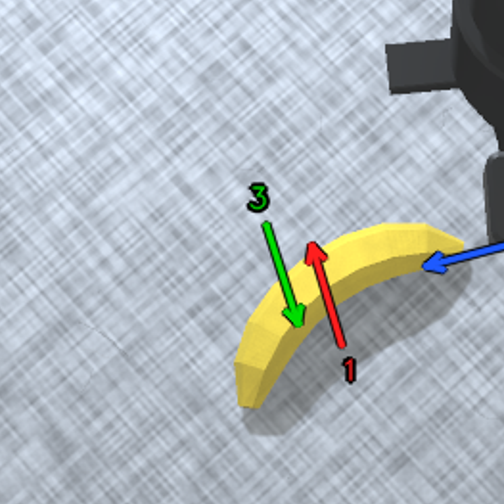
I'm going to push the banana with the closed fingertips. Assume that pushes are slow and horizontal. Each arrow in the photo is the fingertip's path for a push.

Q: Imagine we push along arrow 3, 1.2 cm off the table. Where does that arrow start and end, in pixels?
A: From (266, 224) to (298, 323)

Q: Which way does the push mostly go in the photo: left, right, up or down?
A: down

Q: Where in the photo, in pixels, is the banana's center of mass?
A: (330, 291)

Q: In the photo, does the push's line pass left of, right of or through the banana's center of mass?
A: Left of it

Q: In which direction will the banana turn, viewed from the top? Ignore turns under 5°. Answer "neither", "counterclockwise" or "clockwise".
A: counterclockwise
